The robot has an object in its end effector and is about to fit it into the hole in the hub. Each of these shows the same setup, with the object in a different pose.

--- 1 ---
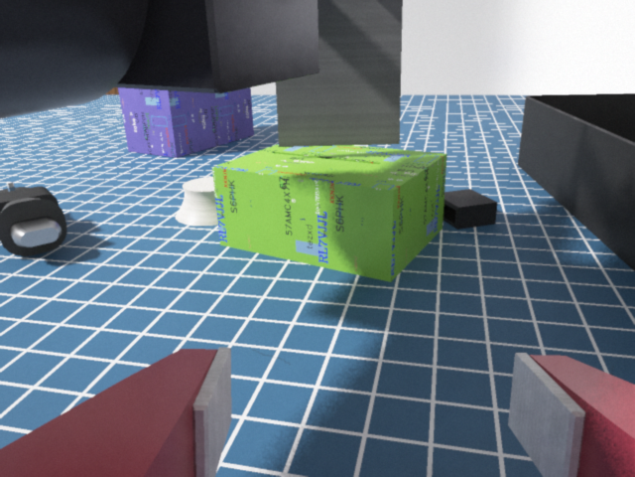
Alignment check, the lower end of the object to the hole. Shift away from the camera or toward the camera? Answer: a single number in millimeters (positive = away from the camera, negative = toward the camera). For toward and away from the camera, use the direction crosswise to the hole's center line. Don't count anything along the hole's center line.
1.0
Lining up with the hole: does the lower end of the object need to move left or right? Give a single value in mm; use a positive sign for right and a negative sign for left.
-7.1

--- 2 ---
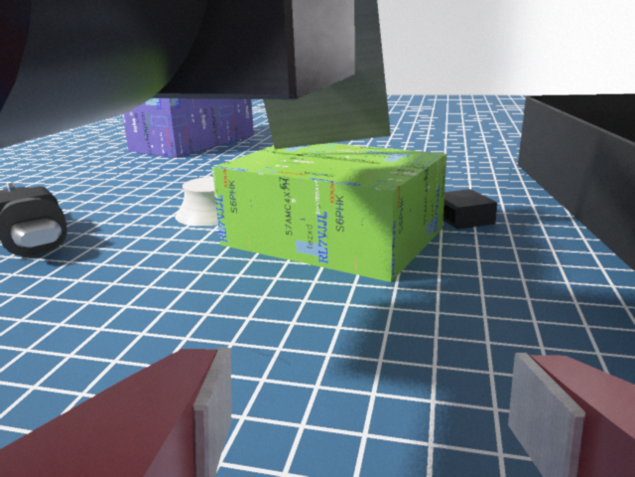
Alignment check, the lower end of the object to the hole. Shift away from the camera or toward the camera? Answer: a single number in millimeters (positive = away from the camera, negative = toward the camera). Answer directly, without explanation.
-4.4
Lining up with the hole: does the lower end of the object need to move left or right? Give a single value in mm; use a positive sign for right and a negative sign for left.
-3.9

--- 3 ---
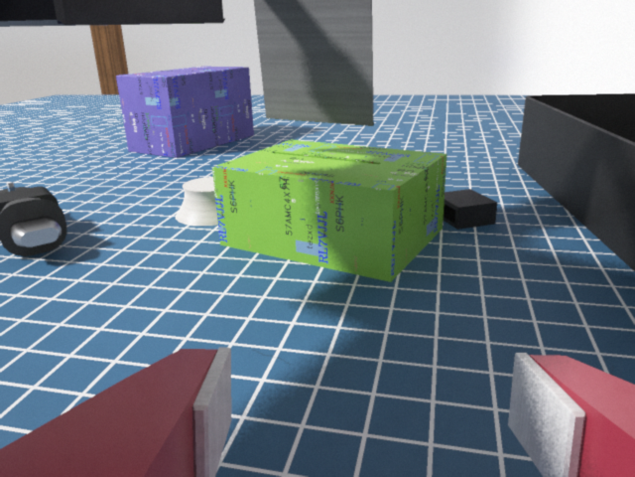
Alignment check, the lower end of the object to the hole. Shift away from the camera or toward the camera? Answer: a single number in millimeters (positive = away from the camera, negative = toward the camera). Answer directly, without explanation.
-1.3
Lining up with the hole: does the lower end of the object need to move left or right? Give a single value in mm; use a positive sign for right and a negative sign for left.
2.4

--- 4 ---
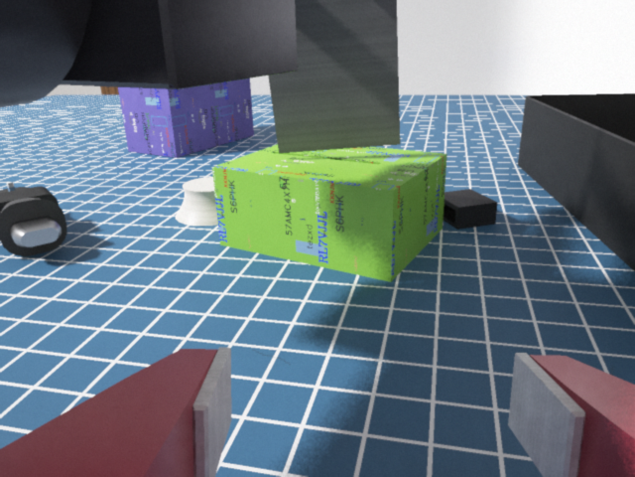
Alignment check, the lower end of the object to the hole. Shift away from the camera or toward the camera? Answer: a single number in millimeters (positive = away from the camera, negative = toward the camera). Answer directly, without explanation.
3.8
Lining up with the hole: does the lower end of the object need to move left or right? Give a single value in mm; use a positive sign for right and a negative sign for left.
-7.0

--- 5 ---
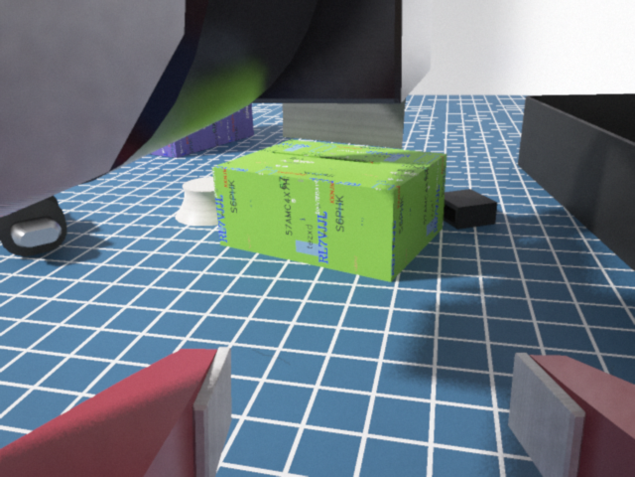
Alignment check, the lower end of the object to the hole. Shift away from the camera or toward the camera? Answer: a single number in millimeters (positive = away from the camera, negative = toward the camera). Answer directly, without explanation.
9.9
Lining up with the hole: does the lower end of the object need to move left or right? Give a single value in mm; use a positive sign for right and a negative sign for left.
-7.5
